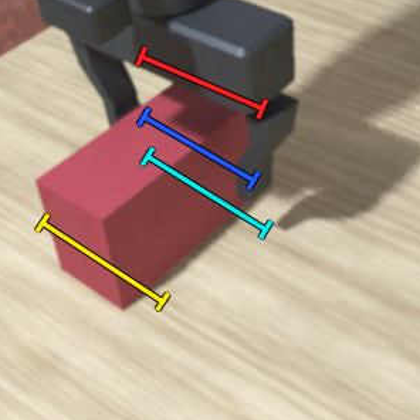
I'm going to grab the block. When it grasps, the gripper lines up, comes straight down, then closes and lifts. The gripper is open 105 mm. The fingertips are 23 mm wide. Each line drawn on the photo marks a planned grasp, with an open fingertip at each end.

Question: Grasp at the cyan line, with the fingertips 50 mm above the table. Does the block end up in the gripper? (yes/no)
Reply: no
